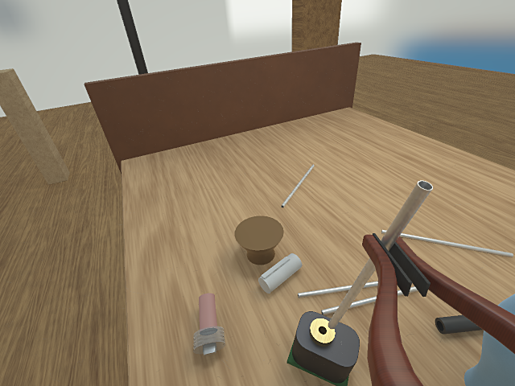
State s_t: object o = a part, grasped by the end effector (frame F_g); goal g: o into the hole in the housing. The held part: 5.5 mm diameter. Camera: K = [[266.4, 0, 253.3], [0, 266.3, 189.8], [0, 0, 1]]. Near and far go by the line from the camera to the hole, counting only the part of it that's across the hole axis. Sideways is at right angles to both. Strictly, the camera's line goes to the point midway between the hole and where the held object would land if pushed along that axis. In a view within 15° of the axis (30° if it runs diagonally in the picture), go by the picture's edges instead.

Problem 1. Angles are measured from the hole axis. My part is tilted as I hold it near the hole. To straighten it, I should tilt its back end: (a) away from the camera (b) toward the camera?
a
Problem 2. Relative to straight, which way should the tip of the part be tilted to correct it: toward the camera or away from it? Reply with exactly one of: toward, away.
toward
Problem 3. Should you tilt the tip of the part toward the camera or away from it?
toward
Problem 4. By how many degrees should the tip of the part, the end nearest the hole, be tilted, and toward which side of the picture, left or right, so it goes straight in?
5° to the right
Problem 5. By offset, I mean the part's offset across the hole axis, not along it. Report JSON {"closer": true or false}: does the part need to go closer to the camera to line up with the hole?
{"closer": false}
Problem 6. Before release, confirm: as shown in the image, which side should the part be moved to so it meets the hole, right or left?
Left
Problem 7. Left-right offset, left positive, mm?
-4.9 mm
